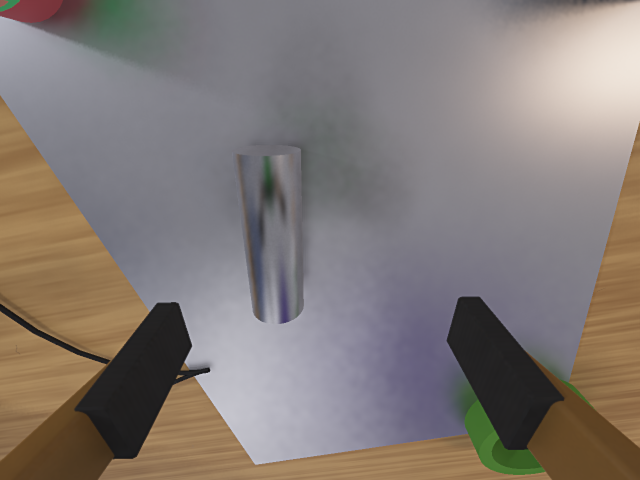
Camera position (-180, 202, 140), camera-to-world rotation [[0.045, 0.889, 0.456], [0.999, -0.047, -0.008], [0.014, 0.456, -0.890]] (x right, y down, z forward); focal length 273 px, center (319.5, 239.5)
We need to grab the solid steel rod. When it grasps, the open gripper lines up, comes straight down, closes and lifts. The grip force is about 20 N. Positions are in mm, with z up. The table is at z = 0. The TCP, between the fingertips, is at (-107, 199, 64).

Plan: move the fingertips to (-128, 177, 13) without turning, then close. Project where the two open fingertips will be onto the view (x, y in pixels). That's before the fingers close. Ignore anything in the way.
(173, 220) and (368, 217)

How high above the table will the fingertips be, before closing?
13 mm

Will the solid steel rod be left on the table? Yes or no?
No

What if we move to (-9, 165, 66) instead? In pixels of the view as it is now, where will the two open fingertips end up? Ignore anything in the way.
(169, 469) and (355, 464)
